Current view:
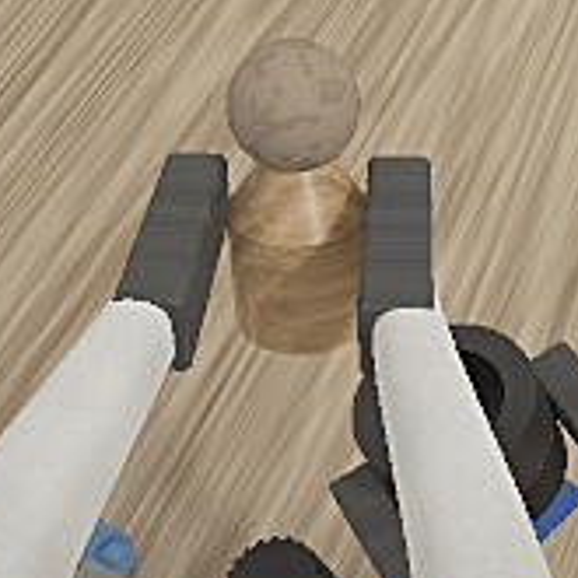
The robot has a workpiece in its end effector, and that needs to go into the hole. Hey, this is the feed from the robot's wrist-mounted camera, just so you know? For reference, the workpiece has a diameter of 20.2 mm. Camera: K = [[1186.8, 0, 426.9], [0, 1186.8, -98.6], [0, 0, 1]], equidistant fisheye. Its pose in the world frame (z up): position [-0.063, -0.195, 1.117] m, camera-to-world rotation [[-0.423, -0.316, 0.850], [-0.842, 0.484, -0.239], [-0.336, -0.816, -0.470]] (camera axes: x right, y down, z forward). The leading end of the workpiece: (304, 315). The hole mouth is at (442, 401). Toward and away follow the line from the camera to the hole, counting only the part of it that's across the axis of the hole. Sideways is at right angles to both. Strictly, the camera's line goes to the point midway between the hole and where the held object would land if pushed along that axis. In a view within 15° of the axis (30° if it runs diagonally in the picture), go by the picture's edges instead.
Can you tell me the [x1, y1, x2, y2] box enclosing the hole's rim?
[381, 349, 504, 456]

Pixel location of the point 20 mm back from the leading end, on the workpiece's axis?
(297, 202)

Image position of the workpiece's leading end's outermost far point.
(282, 282)

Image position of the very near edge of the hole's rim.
(471, 444)

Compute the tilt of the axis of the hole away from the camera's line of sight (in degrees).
36

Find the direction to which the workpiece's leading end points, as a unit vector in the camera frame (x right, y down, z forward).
[0.00, 0.96, 0.29]

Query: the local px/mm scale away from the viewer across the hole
4.9

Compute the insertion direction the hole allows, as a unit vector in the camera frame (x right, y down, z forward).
[0.30, 0.80, 0.53]

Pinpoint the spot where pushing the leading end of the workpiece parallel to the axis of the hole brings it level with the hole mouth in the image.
(369, 415)

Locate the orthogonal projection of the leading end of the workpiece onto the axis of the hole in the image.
(384, 299)

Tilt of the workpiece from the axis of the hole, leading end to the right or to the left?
Left

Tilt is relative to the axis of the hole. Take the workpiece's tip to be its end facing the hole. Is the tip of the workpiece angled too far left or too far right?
Too far left

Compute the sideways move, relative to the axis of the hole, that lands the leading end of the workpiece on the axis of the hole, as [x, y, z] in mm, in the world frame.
[-5.3, -11.3, -0.5]

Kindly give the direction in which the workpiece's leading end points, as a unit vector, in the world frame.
[-0.05, 0.40, -0.92]

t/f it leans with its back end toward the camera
false

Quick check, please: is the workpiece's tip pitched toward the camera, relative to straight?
Yes

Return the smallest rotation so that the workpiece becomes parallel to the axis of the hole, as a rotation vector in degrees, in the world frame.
[-23, -7, -2]
